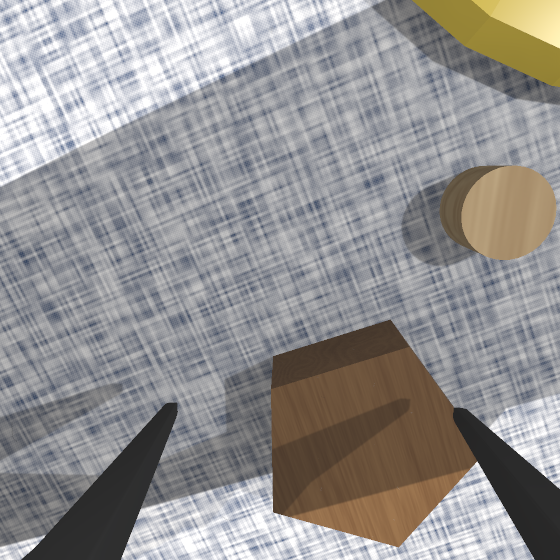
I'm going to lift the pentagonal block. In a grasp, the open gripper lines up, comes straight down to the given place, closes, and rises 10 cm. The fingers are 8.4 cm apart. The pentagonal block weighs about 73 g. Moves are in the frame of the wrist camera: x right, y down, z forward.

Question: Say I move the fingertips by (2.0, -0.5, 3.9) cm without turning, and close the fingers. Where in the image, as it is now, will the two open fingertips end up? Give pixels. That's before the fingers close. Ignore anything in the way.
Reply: (251, 367) and (470, 371)

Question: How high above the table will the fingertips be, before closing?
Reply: 0.8 cm

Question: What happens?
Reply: It's held firmly, and lifts cleanly.

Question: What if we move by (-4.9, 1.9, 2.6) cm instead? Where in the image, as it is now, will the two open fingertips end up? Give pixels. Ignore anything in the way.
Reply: (56, 441) and (289, 446)

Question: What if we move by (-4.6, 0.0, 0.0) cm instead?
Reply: (28, 407) and (303, 412)

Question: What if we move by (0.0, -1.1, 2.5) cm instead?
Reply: (192, 358) and (427, 363)

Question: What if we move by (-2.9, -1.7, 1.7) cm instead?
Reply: (102, 345) and (350, 349)

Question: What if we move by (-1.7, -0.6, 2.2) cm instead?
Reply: (143, 375) and (382, 379)
